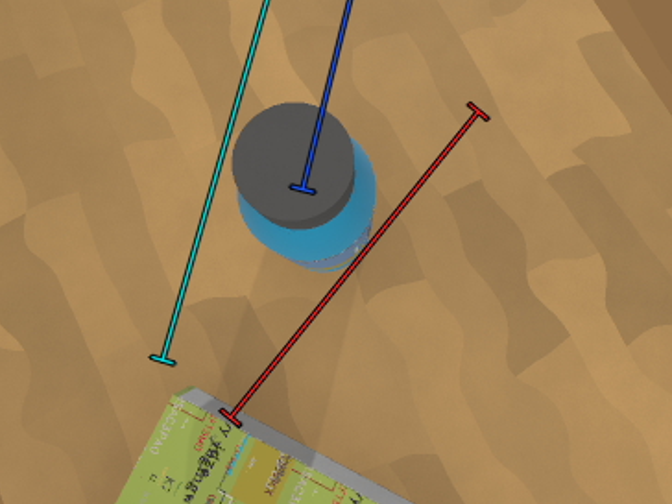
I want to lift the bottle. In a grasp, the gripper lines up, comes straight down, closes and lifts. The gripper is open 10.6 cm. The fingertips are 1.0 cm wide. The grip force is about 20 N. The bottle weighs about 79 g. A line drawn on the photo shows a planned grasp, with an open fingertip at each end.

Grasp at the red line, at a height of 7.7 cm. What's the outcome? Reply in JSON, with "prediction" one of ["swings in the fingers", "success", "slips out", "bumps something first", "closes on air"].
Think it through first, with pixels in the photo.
Open fingertips: (230, 417) and (478, 111)
Way in: clear.
Between the pads: nothing. They close 0.1 cm to the side of it.
Answer: {"prediction": "closes on air"}
